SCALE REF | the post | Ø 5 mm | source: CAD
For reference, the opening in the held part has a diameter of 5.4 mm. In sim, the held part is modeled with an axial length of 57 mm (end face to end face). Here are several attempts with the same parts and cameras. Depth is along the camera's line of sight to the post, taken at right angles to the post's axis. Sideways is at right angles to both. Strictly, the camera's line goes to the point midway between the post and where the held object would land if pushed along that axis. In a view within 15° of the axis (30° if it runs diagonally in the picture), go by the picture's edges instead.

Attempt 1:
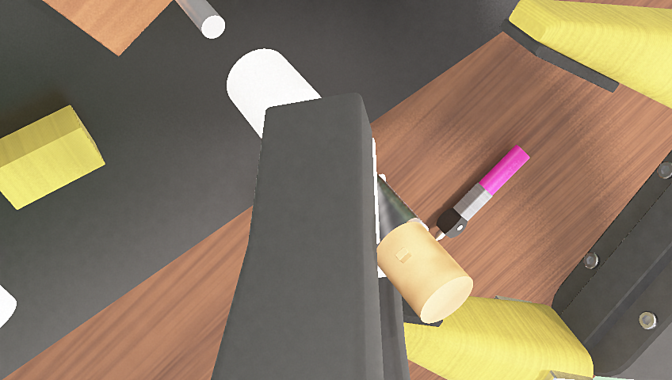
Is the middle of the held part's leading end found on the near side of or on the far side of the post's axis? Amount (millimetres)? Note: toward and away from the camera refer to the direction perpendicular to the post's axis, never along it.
0 mm
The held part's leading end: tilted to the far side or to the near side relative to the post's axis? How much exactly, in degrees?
0°
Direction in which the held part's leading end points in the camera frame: [-0.50, -0.61, 0.61]

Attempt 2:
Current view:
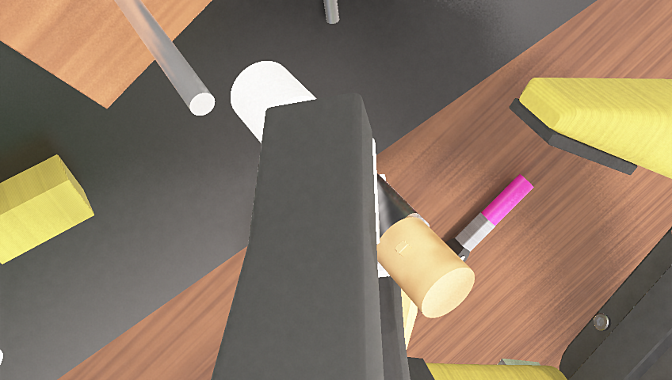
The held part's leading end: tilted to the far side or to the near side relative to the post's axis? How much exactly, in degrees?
Far side, 4°
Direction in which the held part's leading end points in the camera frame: [-0.50, -0.56, 0.66]

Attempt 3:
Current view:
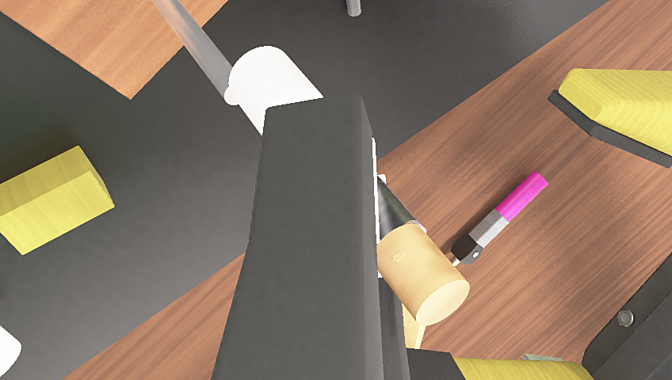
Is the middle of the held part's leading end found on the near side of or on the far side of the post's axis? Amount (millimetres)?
Near side, 2 mm
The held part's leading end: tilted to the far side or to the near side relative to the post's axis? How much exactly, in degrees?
0°
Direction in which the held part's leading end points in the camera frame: [-0.49, -0.62, 0.61]

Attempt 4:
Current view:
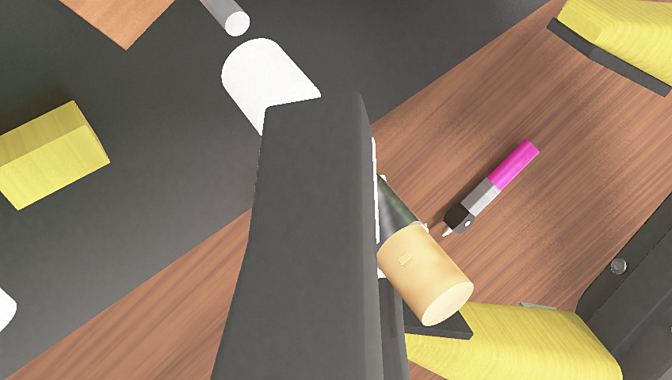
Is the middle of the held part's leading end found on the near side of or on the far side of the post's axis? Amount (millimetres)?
Far side, 1 mm
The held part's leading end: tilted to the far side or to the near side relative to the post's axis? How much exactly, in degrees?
Near side, 3°
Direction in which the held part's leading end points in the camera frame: [-0.52, -0.65, 0.56]
